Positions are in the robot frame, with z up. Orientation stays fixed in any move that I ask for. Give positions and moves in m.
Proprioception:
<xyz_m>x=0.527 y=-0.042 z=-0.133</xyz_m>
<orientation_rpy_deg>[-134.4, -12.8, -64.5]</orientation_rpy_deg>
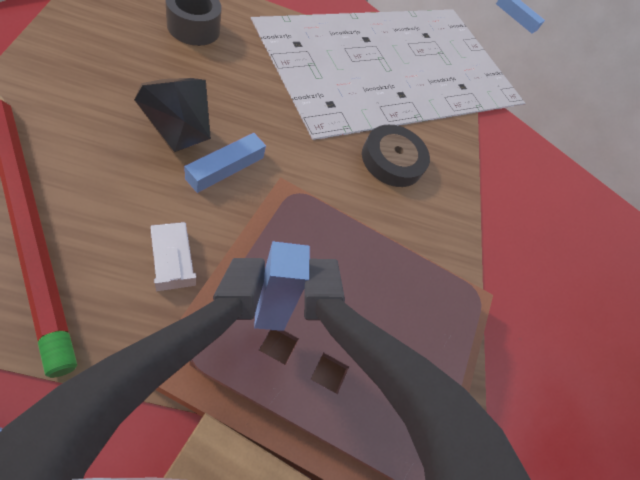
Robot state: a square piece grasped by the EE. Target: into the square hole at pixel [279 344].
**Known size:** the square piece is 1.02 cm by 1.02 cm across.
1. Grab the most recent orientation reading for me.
[-134.4, -12.8, -64.5]
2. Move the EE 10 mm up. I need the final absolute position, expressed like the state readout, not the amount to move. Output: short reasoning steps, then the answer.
Now at x=0.527 y=-0.042 z=-0.133
Move by x=0.000 y=0.000 z=0.010
x: 0.527 + 0.000 = 0.527
y: -0.042 + 0.000 = -0.042
z: -0.133 + 0.010 = -0.123
Answer: x=0.527 y=-0.042 z=-0.123
